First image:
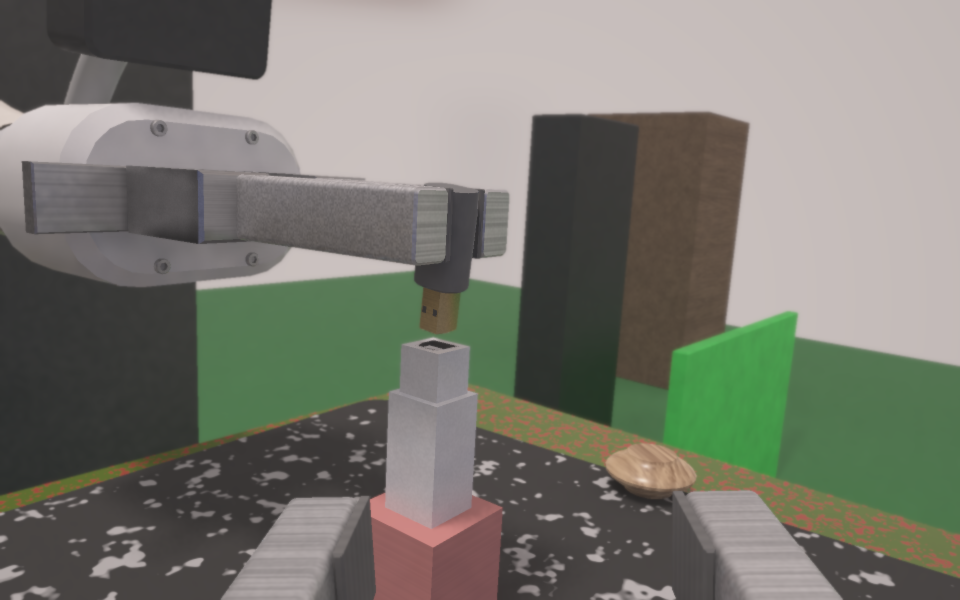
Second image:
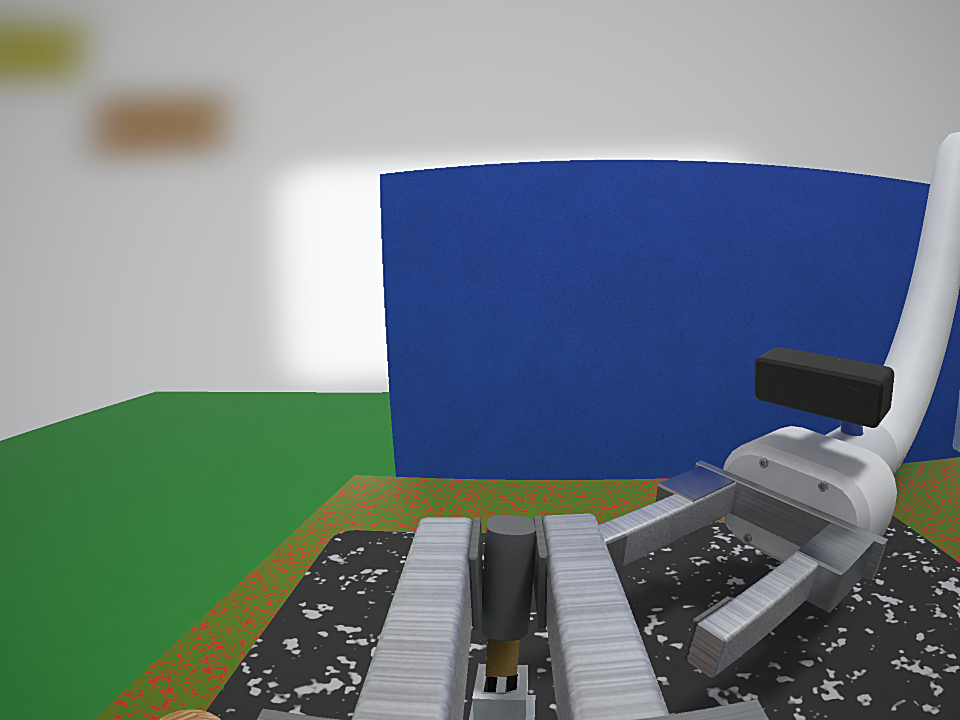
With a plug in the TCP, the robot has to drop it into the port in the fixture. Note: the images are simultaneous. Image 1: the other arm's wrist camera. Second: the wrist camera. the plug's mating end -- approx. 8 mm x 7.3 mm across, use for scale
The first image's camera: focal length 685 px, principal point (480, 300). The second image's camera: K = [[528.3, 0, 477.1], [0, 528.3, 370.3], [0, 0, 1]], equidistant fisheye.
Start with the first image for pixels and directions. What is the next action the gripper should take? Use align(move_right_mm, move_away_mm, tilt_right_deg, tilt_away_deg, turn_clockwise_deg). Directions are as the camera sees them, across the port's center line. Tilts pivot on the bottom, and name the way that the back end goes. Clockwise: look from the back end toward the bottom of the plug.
align(0.1, -0.1, -3, 8, 4)
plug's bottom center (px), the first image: (436, 328)
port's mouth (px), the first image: (435, 345)
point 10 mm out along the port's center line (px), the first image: (437, 308)
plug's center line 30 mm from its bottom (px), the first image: (448, 217)
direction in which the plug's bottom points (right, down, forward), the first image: [-0.12, 0.94, 0.31]
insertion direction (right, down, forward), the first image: [-0.06, 0.98, 0.17]
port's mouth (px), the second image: (501, 681)
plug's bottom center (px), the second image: (501, 668)
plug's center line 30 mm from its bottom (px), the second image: (509, 556)
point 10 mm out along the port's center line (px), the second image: (500, 651)
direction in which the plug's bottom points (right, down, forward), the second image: [-0.05, 1.00, 0.03]
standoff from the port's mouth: 4.6 mm
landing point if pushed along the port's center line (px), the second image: (501, 681)
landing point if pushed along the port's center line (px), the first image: (435, 345)
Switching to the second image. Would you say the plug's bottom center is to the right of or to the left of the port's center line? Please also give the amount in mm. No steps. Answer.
0.0 mm
